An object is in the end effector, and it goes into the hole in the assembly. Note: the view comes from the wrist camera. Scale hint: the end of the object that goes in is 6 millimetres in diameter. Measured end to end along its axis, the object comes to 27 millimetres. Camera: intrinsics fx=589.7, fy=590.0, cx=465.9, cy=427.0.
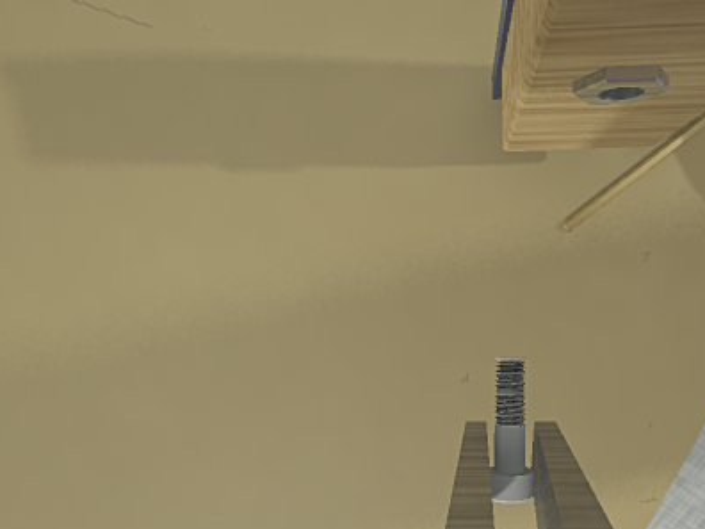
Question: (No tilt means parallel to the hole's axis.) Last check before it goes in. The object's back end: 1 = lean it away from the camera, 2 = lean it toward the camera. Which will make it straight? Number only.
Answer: 1

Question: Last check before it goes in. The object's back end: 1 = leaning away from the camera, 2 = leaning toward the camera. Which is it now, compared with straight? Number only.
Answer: 2

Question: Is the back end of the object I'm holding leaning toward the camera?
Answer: Yes.

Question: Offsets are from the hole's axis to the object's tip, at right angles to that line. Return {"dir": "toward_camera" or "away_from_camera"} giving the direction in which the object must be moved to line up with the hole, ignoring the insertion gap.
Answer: {"dir": "toward_camera"}

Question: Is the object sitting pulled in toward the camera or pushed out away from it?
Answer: Pushed out away from the camera, 7 mm.

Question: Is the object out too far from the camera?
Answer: Yes

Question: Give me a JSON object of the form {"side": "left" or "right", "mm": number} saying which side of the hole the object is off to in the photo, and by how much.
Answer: {"side": "left", "mm": 18}
